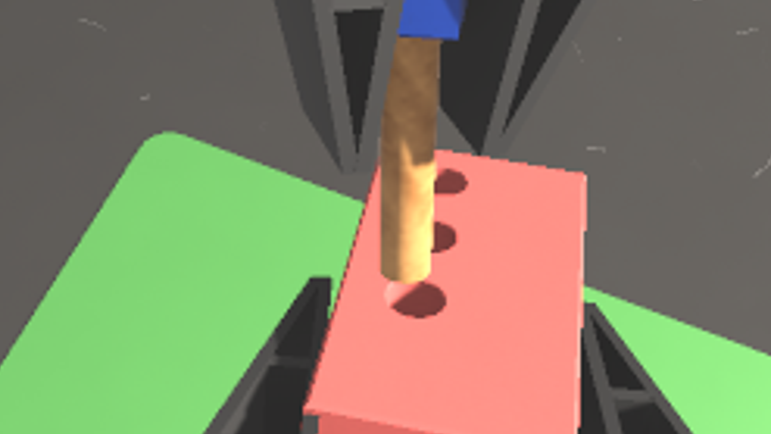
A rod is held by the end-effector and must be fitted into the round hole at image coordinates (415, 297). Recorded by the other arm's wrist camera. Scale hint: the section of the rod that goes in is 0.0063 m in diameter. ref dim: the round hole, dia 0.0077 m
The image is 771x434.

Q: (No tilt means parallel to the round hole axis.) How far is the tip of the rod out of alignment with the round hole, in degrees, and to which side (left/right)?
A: 5.2 degrees, right
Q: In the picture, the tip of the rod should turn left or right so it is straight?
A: left
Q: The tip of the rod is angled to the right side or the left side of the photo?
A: It is angled to the right side.
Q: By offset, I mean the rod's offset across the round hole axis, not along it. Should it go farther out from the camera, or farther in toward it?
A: Farther out from the camera, 6.2 mm.
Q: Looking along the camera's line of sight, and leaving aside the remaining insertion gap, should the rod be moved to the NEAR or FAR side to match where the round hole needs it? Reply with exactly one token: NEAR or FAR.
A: FAR
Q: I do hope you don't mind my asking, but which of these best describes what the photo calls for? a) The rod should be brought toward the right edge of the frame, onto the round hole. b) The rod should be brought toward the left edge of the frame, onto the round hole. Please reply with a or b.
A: a
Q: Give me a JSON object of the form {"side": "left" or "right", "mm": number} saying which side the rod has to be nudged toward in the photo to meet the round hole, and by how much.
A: {"side": "right", "mm": 1.9}
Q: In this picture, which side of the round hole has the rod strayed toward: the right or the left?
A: It has strayed toward the left.
